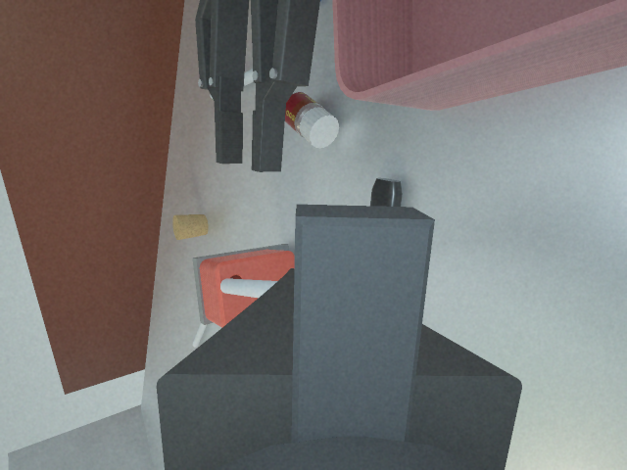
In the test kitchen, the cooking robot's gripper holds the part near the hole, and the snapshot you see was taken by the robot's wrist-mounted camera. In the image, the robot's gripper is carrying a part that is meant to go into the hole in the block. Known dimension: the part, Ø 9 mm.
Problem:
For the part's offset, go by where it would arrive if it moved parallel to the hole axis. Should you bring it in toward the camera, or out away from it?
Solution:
Out away from it
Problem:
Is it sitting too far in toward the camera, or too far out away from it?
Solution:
Too far in toward the camera
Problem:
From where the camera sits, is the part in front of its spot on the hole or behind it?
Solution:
in front
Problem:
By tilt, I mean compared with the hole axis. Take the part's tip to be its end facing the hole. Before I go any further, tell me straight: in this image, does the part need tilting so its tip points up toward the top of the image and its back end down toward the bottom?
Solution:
Yes
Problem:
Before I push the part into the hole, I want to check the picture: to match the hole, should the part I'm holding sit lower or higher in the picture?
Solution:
higher
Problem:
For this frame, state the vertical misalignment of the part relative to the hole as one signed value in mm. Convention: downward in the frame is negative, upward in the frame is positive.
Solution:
-3.1 mm
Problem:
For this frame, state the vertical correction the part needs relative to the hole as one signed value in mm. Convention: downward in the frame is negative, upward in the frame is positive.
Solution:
+3.1 mm
